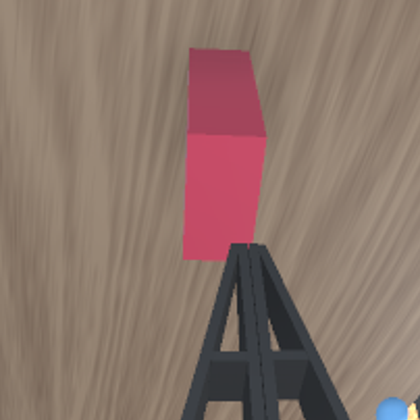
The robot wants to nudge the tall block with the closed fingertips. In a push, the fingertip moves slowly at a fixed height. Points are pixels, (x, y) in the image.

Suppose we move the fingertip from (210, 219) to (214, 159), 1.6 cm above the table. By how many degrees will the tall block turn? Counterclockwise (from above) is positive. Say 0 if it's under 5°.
0
